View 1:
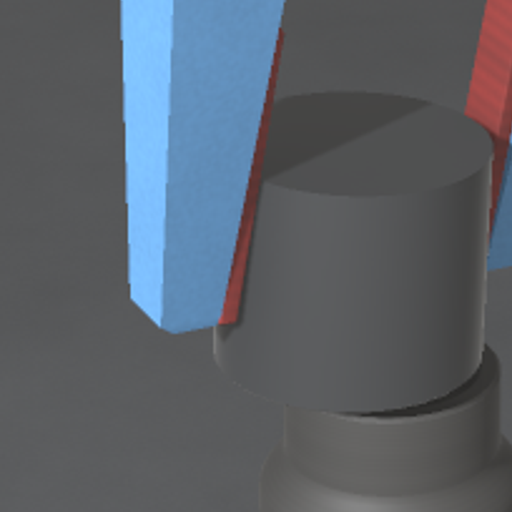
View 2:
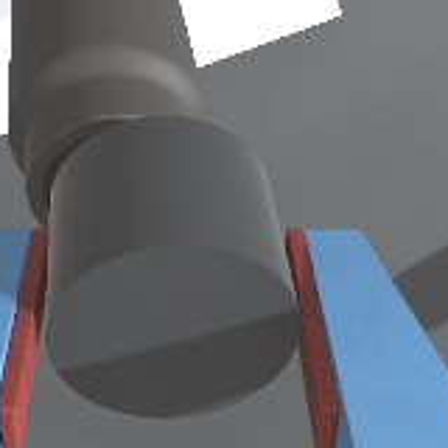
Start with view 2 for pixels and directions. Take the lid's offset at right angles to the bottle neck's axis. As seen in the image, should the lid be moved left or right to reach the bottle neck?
Left

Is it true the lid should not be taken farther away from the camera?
Yes

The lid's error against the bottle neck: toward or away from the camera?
Away

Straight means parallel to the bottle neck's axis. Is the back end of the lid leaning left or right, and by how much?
Left, 2°

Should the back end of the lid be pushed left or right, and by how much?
Right, 2°
